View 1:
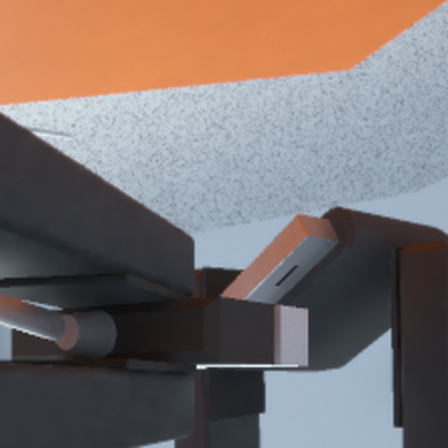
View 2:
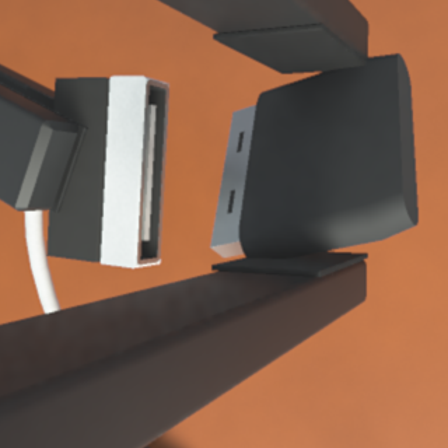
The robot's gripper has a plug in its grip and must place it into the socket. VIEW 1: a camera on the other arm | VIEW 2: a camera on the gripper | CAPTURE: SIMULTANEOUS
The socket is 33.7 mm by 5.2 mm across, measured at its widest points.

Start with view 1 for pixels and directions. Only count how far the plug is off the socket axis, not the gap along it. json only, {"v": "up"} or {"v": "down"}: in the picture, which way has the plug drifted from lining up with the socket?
{"v": "up"}

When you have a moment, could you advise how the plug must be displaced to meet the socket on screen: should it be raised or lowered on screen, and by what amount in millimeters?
Lowered, 8.8 mm

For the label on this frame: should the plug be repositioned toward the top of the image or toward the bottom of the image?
Bottom

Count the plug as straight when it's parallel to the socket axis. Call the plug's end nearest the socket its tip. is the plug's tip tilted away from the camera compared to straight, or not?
yes

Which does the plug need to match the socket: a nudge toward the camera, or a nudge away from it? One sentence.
It needs a nudge toward the camera.

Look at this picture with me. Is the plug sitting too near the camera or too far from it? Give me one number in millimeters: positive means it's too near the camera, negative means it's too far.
-1.9 mm

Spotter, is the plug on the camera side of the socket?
No
